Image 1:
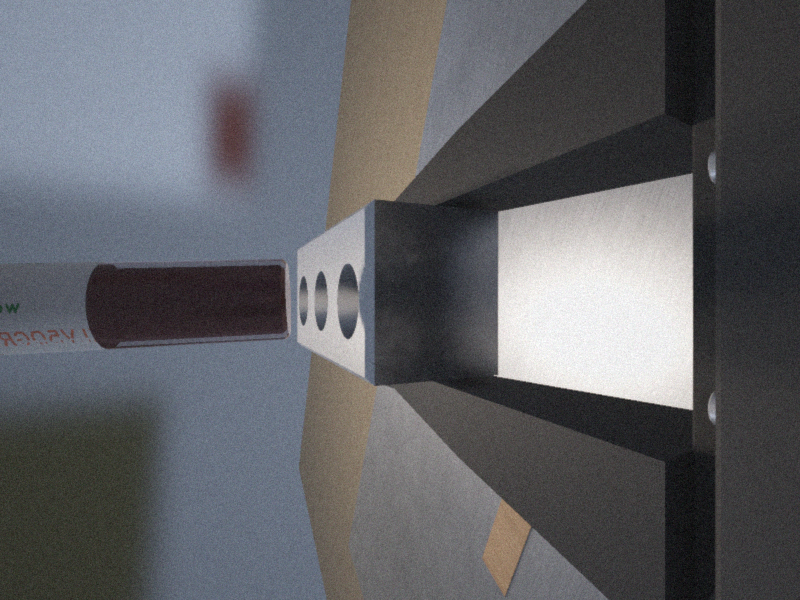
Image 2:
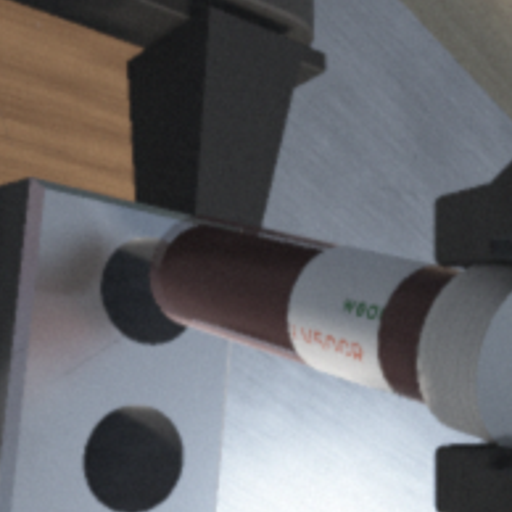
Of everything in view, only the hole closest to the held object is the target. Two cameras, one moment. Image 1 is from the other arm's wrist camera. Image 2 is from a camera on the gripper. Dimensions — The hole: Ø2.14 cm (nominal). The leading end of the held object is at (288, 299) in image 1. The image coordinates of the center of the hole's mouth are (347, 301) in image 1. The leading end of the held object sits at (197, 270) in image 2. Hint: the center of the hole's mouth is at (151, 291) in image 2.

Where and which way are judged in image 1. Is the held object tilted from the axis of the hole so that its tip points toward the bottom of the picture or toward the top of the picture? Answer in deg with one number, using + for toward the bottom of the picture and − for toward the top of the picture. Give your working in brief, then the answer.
Tip at (288, 299)
50 mm back along its center line: (69, 307)
If it were straight, that would be at (46, 298)
The difference has a component of 8.4 px toward the bottom of the picture
At about 4.47 px/mm, that's 8.4 / 4.47 = 1.9 mm
Its back end leans asin(1.9 / 50) = 2° that way, so its tip points toward the top of the picture
Final answer: -2

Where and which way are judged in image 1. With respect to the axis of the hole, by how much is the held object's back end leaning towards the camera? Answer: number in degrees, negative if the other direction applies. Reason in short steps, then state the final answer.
If it were straight, the held object would be seen about 81° from end-on
It's seen about 94° from end-on
Its back end leans 94 - 81 = 13° further from the camera, so its tip points nearer to the camera
Final answer: -13

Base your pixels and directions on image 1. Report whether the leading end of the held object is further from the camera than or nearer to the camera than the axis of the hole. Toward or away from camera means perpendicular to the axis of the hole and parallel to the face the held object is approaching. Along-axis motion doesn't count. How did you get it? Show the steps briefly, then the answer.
Image 1: tip at (288, 299), hole at (347, 301)
Image 2: tip at (197, 270), hole at (151, 291)
Let g be the gap along the axis, d the offset away from image 1's camera, and s the offset downward in image 1
s ≈ -0.6 mm
In image 1 it looks 15.1 mm out along the axis: 0.96 g + 0.28 d = 15.1
In image 2 it looks -3.0 mm across the axis (down is positive): 0.97 d + 0.25 s = -3.0
Solving: g = 16.6 mm, d = -2.9 mm
Final answer: nearer
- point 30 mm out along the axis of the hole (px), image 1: (232, 301)
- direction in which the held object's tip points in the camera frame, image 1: [0.98, -0.04, 0.19]
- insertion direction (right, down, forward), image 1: [0.92, 0.00, 0.40]
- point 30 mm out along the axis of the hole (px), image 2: (240, 282)
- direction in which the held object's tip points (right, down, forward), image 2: [-0.74, -0.21, 0.63]
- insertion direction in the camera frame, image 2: [-0.75, 0.01, 0.66]
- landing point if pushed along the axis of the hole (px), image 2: (150, 276)
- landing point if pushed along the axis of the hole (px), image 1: (350, 299)
